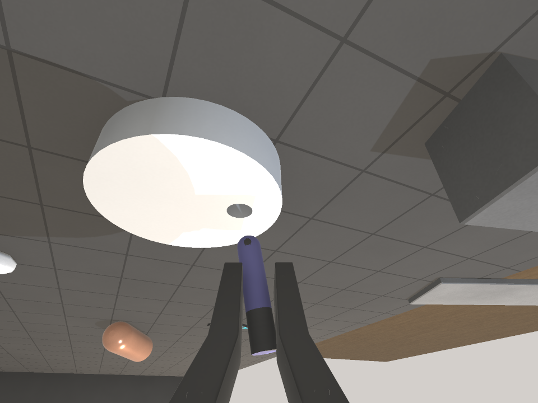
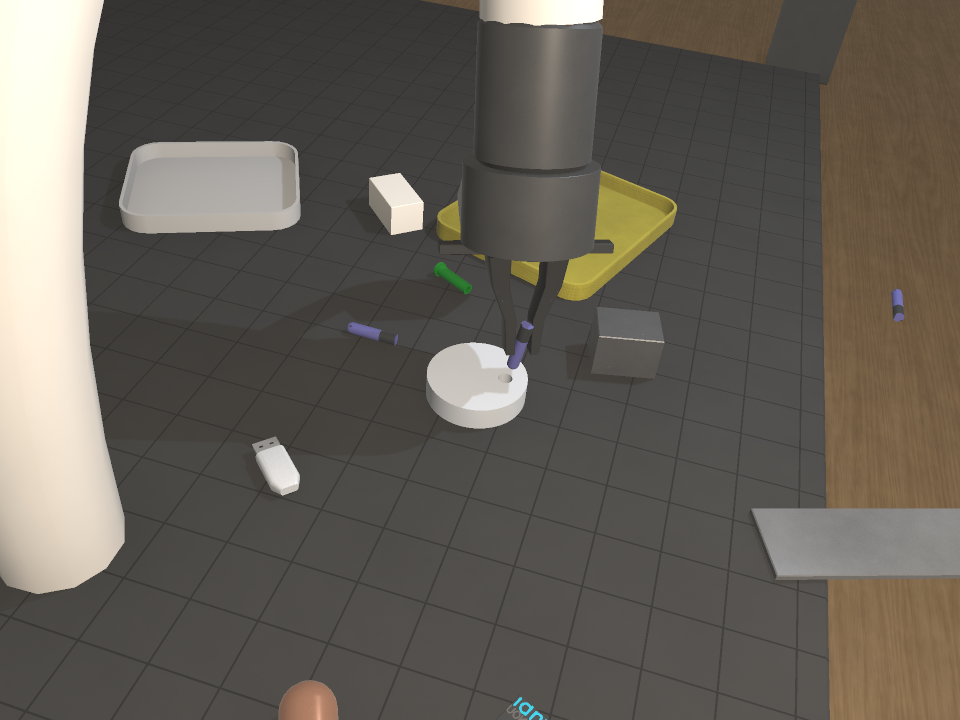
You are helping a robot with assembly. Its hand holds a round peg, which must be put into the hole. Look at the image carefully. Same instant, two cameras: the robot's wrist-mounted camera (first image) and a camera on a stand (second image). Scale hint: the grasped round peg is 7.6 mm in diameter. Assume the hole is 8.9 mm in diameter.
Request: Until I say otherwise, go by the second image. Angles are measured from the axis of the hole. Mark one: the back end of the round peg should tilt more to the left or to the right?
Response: left
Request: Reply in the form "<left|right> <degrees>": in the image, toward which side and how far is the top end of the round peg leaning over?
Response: right 9
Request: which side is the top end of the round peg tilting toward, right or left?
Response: right
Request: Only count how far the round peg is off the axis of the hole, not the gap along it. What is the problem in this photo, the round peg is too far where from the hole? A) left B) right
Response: B
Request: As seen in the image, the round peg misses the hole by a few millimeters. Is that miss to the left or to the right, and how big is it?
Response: To the right, 3 mm
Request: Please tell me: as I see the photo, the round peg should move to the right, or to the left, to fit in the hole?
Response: To the left
